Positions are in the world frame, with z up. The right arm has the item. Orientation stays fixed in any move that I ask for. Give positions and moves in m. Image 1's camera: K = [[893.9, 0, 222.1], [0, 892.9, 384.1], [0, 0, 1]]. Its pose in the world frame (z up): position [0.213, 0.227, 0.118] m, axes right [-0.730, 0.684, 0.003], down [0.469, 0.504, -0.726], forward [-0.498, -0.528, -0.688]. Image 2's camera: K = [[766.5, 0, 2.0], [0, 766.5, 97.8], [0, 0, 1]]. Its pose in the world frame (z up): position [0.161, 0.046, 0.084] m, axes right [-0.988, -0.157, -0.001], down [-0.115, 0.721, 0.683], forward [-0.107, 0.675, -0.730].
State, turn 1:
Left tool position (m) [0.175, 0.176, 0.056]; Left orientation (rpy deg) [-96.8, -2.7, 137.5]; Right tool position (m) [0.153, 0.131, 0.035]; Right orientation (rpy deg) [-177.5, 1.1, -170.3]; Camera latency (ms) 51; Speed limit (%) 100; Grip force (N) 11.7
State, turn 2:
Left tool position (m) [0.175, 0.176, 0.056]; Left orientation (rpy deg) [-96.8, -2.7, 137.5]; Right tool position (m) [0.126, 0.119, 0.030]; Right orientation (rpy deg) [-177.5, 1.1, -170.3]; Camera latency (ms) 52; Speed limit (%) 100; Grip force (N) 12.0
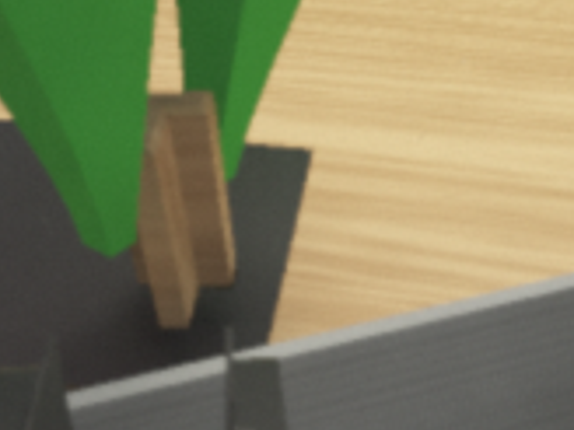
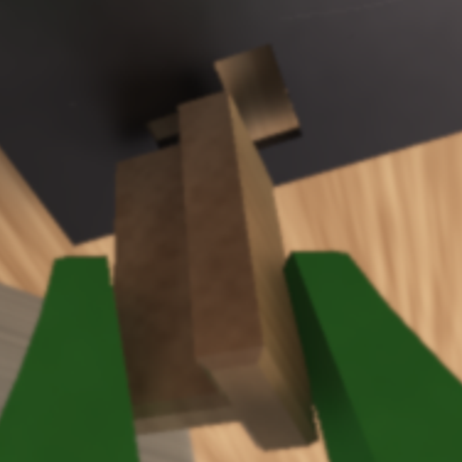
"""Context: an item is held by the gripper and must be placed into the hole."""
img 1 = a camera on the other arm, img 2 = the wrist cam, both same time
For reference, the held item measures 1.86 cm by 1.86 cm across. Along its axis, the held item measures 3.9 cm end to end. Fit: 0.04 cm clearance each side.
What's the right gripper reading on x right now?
0.126
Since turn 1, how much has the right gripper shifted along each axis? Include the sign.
[-0.027, -0.012, -0.005]
